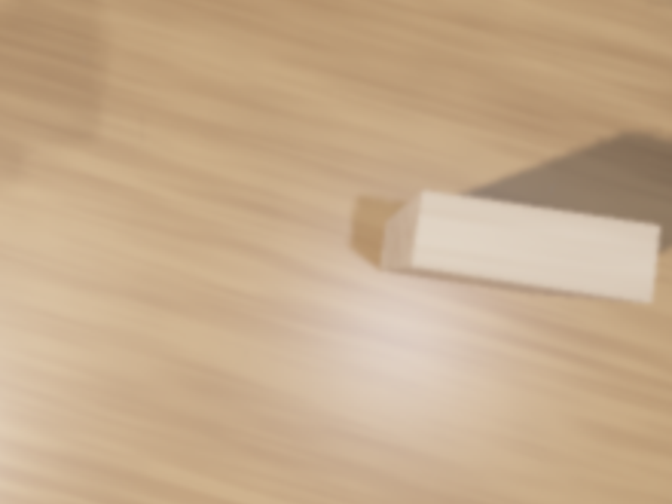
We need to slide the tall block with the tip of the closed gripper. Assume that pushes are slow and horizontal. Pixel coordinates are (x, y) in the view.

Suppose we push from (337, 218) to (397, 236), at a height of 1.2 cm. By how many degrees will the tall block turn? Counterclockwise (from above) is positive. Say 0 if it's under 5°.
0
